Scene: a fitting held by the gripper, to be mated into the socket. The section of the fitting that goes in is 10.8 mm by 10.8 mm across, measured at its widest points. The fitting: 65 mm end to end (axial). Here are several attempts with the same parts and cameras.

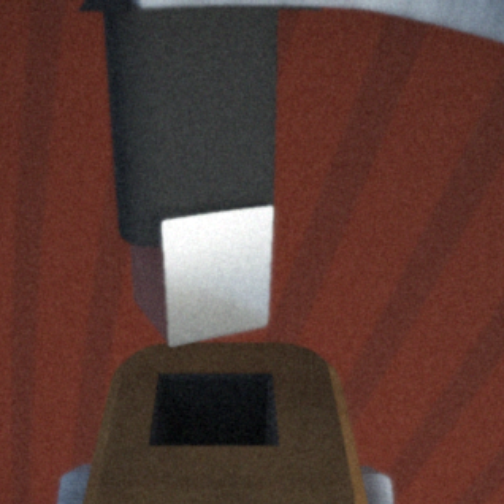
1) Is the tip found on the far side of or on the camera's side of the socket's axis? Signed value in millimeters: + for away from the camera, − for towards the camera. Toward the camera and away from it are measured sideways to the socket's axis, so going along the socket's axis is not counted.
4.0
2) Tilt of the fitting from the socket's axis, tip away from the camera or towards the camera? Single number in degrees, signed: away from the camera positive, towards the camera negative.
-1
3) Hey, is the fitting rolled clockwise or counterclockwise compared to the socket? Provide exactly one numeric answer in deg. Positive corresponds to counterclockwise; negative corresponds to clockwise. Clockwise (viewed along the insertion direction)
25
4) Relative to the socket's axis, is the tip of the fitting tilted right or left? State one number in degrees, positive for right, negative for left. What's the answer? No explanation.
-1
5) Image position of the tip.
x=198, y=314
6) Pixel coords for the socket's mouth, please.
x=214, y=406
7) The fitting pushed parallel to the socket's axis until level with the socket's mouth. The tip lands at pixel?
x=200, y=386

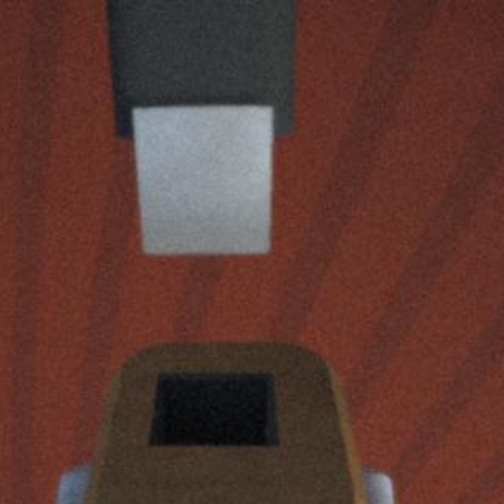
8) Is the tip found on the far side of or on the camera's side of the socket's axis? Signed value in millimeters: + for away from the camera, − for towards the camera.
0.5
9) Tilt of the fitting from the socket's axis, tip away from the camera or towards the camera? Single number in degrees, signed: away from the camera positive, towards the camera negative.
0
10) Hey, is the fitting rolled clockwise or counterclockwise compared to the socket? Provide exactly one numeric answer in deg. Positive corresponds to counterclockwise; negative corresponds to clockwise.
0
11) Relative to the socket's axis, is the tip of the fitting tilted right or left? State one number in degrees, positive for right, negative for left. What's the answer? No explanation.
0
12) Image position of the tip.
x=207, y=232
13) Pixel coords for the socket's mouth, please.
x=214, y=406
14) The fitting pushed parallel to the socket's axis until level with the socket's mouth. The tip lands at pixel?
x=210, y=404

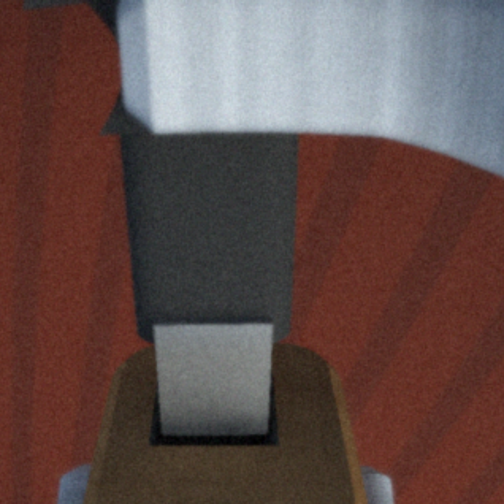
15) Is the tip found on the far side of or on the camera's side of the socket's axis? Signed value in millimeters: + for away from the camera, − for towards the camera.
0.1
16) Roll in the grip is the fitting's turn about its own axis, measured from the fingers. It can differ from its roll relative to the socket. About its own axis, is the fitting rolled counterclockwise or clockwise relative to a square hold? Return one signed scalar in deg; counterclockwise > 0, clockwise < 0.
0
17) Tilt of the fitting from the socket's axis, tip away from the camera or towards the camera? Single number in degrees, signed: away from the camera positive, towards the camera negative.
0
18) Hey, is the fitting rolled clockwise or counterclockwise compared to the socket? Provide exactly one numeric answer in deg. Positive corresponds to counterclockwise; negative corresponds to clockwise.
1
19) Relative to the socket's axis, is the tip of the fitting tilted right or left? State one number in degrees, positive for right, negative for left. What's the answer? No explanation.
0
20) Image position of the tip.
x=214, y=405
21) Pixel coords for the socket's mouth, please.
x=214, y=406
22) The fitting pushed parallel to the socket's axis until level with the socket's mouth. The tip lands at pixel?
x=214, y=406
